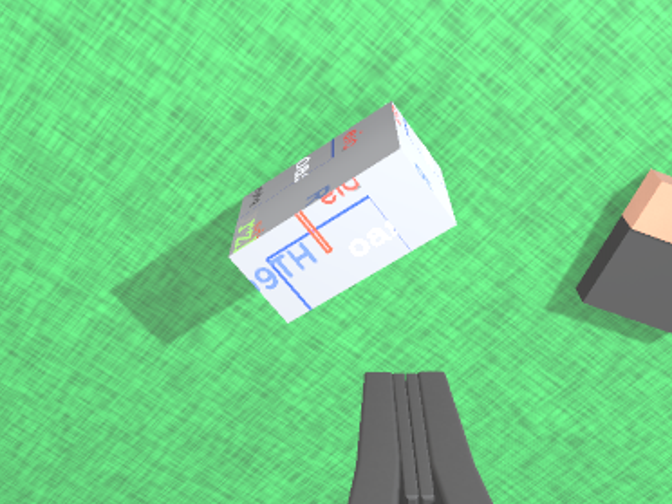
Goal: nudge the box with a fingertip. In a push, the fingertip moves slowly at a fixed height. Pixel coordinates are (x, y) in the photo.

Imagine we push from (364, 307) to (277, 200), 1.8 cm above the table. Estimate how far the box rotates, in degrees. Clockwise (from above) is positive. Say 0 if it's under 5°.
48
